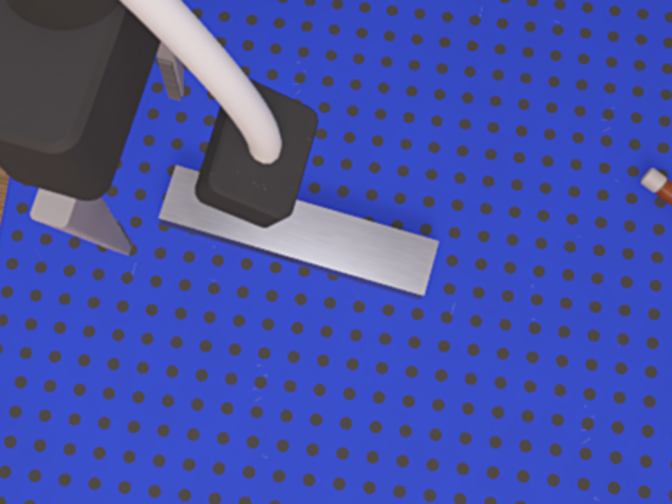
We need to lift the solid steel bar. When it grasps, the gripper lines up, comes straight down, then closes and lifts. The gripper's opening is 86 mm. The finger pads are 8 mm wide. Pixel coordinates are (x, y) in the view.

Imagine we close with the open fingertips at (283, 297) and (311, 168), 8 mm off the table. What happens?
It's held firmly, and lifts cleanly.
